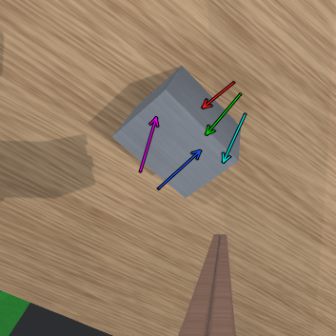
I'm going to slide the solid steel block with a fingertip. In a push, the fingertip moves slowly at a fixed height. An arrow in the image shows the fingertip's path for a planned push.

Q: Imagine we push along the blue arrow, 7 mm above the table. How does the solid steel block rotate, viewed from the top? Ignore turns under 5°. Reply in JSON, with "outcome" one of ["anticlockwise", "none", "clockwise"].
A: {"outcome": "anticlockwise"}
